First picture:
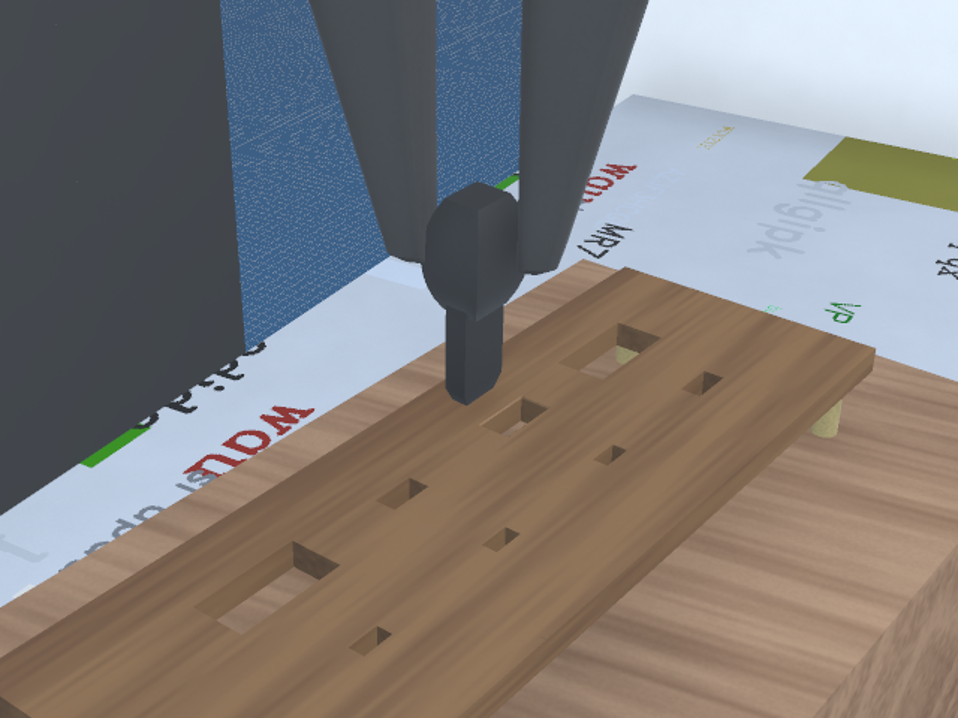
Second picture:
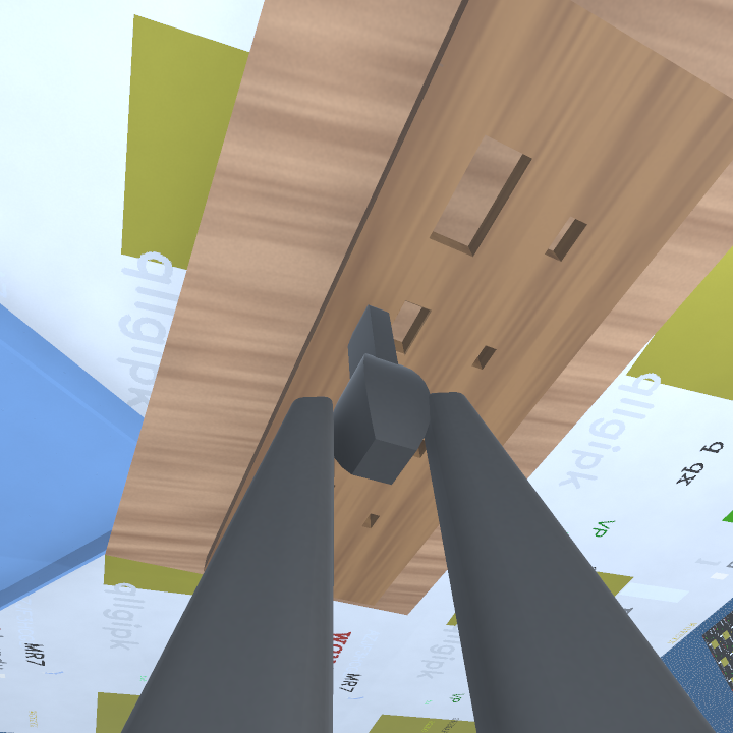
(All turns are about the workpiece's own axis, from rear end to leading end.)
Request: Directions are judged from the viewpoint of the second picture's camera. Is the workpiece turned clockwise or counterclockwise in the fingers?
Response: clockwise

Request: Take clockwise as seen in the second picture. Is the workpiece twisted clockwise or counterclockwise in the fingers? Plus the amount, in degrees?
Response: clockwise, 25.4°
